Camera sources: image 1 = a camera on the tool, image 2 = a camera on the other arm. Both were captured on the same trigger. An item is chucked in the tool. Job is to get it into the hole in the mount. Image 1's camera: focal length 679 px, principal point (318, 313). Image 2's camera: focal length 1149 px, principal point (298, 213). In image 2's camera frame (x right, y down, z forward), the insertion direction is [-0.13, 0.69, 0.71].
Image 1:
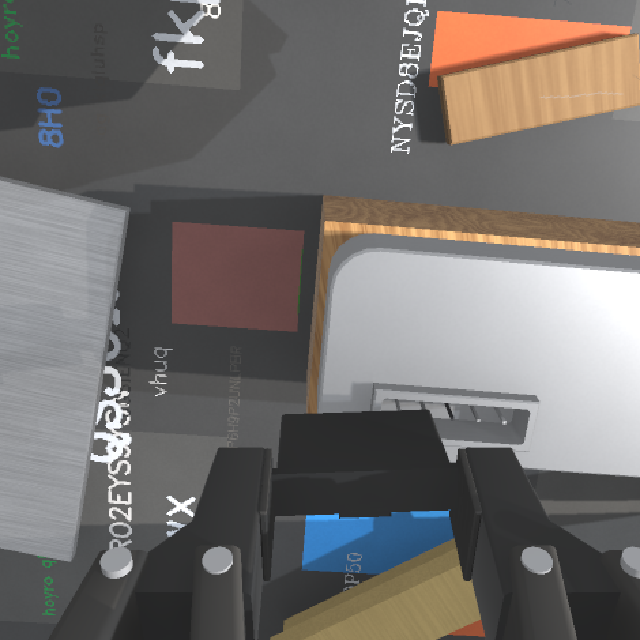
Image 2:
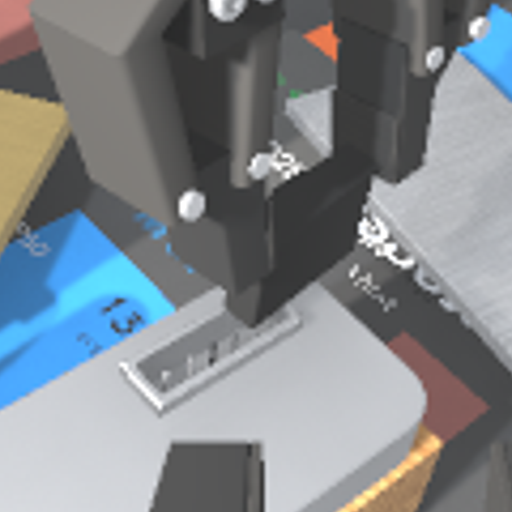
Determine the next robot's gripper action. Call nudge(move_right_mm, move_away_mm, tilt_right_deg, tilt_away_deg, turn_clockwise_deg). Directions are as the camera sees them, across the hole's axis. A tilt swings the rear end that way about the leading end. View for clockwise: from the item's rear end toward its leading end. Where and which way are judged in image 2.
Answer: nudge(-13.2, -17.9, -1, 1, 7)
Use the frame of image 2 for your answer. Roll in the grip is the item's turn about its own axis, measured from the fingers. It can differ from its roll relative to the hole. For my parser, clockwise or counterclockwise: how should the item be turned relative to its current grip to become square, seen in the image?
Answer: clockwise
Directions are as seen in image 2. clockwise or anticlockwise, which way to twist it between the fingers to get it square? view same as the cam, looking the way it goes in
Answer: clockwise
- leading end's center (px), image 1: (356, 428)
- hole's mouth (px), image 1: (453, 422)
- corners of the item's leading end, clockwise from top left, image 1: (281, 413), (430, 408), (429, 443), (282, 448)
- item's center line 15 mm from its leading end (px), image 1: (361, 462)
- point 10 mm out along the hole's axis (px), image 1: (463, 444)
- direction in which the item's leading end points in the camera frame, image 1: [-0.01, -0.30, 0.95]
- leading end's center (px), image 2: (290, 277)
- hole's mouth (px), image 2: (215, 339)
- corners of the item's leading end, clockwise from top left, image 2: (221, 306), (326, 227), (355, 249), (252, 331)
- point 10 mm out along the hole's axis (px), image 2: (219, 308)
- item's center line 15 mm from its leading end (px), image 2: (301, 230)
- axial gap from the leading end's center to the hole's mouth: 2.2 mm
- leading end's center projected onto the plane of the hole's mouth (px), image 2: (289, 284)
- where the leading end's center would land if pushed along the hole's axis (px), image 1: (355, 423)
